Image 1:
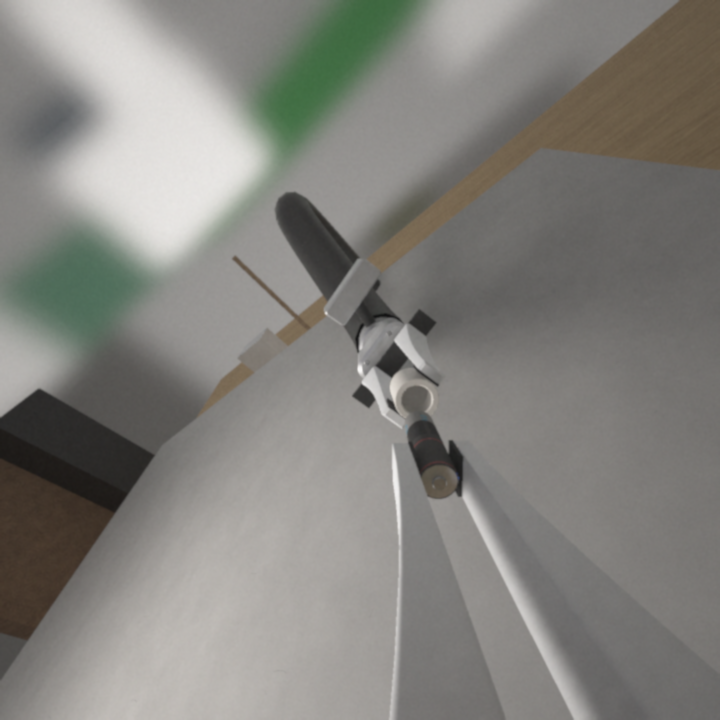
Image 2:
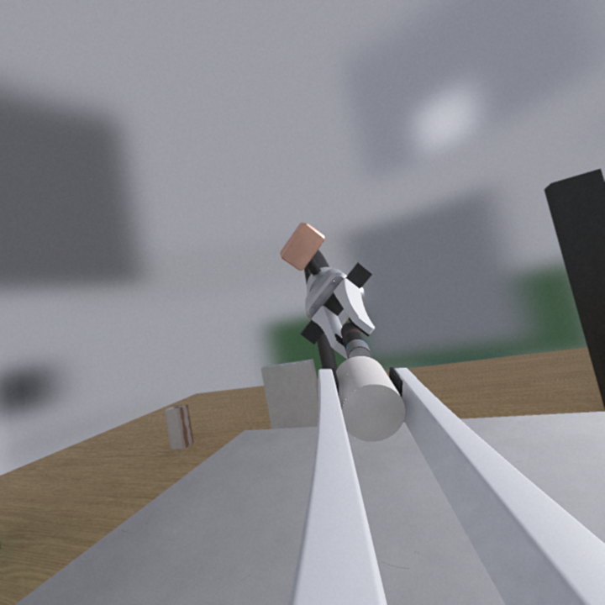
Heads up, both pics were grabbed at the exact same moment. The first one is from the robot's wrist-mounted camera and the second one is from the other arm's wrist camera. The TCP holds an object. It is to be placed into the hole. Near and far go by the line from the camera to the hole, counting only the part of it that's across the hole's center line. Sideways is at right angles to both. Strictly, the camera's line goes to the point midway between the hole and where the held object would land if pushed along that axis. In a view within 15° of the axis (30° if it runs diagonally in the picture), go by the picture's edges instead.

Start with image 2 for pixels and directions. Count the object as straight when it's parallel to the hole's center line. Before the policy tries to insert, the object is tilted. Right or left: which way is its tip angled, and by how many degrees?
Left, 3 degrees

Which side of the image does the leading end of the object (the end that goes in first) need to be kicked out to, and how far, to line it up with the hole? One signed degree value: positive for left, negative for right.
-3°

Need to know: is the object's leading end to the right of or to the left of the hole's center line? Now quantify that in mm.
right, 5.1 mm

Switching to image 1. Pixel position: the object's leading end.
(418, 423)

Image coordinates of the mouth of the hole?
(417, 400)

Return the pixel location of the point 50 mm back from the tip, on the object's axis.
(438, 481)

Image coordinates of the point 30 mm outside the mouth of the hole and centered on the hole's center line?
(427, 419)

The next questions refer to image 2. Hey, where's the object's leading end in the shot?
(359, 357)

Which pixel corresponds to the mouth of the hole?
(359, 380)

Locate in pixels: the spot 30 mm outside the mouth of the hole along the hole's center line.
(349, 356)

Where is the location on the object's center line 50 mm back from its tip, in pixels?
(350, 331)

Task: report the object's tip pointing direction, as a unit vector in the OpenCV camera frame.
[-0.05, 0.21, -0.98]

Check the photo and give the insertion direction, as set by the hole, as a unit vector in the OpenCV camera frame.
[0.00, 0.20, -0.98]

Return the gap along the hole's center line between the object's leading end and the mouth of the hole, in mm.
26.0 mm

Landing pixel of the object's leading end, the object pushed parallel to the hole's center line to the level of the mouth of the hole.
(370, 378)

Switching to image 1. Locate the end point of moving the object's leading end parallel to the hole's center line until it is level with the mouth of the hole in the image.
(410, 406)
